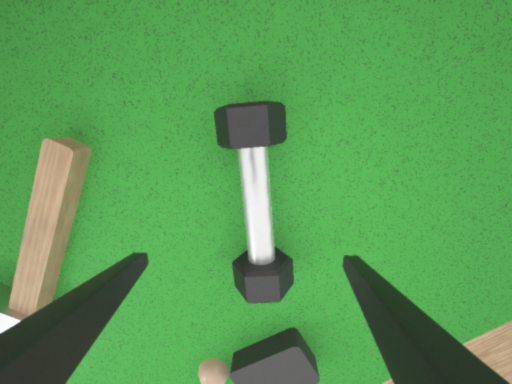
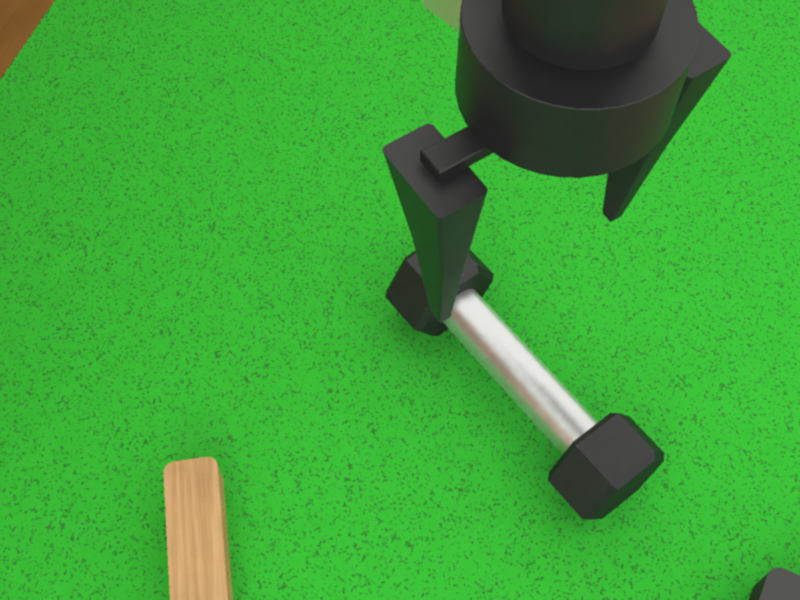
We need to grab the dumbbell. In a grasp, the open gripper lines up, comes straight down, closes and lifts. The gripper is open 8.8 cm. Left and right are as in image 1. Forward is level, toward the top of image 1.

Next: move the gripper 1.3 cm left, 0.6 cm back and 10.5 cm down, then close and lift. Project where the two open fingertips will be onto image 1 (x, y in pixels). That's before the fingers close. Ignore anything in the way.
[189, 201] and [290, 201]

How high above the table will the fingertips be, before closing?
1.9 cm

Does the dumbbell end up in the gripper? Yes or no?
Yes

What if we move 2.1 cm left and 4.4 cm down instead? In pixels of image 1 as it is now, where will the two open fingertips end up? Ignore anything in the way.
[147, 221] and [286, 222]

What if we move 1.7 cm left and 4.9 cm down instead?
[158, 218] and [293, 219]
